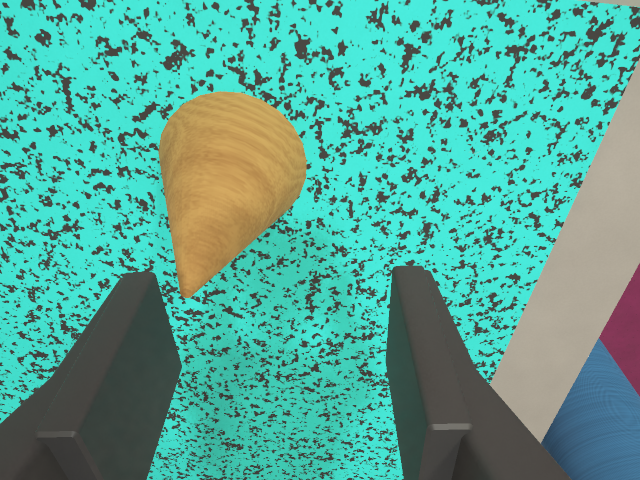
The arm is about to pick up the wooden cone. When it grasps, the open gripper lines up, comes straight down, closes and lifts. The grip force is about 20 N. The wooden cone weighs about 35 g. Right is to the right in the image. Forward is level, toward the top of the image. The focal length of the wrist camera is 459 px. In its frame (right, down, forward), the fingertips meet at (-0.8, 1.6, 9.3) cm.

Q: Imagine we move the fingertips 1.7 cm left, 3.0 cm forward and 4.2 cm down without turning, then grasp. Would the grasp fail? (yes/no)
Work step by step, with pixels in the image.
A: Open fingertips: (124, 111) and (305, 106)
Their height above the table: 4.6 cm
Way in: clear.
Between the pads: nothing. They close 1.3 cm to the side of it.
Answer: yes

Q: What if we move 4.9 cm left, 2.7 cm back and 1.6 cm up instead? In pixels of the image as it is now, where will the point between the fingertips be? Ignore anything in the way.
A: (40, 471)

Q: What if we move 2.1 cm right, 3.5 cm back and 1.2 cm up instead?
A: (379, 475)

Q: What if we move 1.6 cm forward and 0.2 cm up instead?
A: (274, 263)

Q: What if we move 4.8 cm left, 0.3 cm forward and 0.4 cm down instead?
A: (48, 295)
